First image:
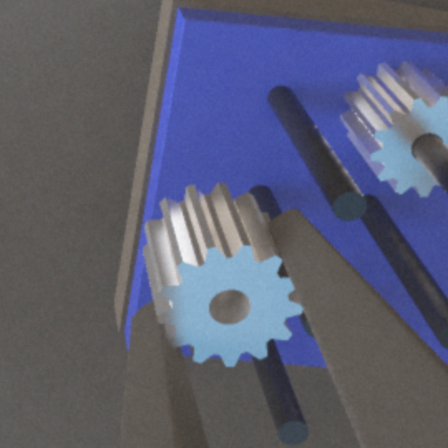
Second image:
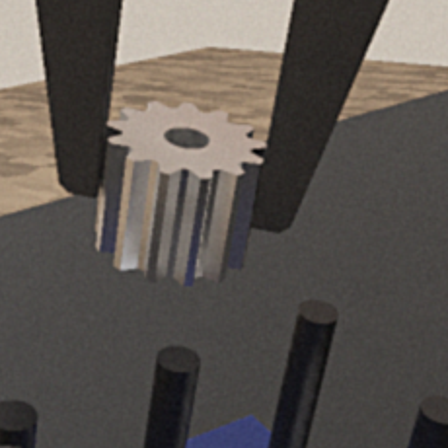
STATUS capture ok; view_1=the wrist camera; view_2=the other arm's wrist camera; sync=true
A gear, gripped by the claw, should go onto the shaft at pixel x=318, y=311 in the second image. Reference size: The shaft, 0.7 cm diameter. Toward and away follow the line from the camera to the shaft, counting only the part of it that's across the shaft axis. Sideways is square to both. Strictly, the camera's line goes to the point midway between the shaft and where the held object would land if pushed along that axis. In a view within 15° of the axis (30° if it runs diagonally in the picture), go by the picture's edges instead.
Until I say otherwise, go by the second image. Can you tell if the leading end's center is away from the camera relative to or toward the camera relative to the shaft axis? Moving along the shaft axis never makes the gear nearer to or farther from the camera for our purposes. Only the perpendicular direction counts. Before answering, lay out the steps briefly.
The second image: leading end at (171, 243), shaft at (318, 311)
The first image: leading end at (207, 239), shaft at (349, 206)
Let g be the gap along the axis, d the offset away from the second image's camera, and s the offset to the right in the second image
s ≈ -27.4 mm
In the second image it looks 5.8 mm out along the axis: 0.84 g + 0.54 d + 0.04 s = 5.8
In the first image it looks -7.5 mm out along the axis: 0.62 g - 0.78 d - 0.08 s = -7.5
Solving: g = 0.1 mm, d = 12.5 mm
=> Away
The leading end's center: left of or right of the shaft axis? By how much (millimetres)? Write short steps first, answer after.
Leading end at (171, 243), shaft at (318, 311)
Gap along the axis ≈ 0.1 mm
Pushed straight on, it lands at (171, 244)
Its miss has a component of 157.0 px left
Scale that way ≈ 5.73 px/mm
Offset = 157.0 / 5.73 = 27.4 mm
=> Left, 27.4 mm
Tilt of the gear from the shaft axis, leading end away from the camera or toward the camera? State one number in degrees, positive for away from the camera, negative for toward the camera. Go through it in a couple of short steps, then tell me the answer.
If it were straight, the gear would be seen about 59° from end-on
It's seen about 59° from end-on
Its rear end leans 59 - 59 = 0°
=> 0
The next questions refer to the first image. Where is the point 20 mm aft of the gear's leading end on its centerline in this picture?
(228, 303)
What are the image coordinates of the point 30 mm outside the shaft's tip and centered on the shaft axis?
(411, 304)
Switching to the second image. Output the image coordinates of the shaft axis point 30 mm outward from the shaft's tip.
(354, 155)
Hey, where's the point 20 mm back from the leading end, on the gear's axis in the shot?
(186, 143)
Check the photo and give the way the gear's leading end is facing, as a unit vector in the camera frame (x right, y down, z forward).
[-0.16, 0.80, 0.58]
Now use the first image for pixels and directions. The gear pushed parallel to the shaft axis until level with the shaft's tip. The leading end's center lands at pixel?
(207, 238)
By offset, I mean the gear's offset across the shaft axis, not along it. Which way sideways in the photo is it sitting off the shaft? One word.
left
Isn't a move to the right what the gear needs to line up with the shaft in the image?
Yes
